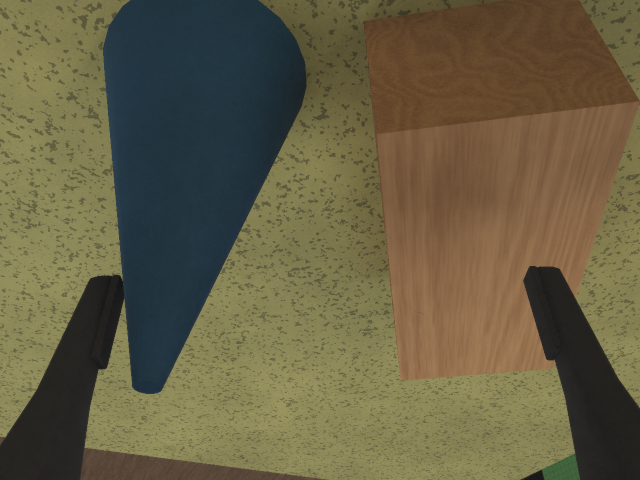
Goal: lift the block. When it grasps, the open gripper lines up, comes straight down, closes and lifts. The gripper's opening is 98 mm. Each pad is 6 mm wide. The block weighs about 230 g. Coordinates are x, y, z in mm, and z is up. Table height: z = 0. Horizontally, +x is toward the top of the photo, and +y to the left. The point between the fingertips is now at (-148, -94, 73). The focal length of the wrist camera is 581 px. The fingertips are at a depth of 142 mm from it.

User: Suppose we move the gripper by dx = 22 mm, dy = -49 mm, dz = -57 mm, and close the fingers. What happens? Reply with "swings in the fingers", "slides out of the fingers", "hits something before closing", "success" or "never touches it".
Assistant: success

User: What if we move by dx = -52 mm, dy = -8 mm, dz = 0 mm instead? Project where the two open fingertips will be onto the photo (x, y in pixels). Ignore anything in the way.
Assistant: (192, 378) and (506, 372)

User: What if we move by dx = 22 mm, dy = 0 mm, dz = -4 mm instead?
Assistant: (101, 206) and (549, 196)
